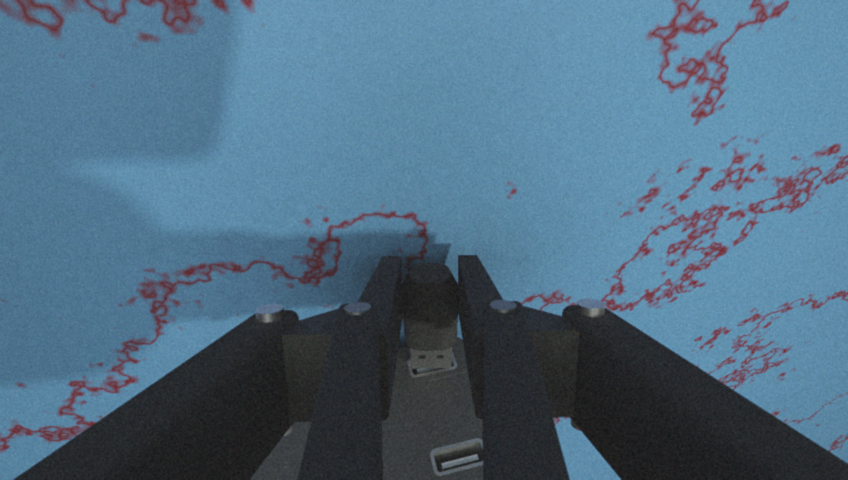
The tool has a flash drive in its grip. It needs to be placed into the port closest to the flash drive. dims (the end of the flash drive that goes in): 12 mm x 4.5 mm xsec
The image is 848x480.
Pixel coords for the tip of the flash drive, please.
x=431, y=362
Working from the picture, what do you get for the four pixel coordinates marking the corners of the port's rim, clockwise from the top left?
x=409, y=360, x=449, y=352, x=454, y=366, x=413, y=375
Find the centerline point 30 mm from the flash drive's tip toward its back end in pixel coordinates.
x=430, y=293
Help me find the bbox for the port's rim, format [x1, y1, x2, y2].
[409, 352, 454, 375]
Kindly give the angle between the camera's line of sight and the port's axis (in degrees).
35°
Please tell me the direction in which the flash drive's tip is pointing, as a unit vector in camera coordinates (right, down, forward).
[0.01, 0.78, 0.63]
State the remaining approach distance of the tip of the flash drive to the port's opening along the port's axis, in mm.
1.9 mm
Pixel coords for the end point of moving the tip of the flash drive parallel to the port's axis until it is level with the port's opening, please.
x=431, y=365
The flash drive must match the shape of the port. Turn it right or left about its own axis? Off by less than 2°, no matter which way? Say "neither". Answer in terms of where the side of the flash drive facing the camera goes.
Right
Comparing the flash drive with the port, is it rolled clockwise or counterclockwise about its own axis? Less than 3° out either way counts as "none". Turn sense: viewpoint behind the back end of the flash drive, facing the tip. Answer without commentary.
Clockwise
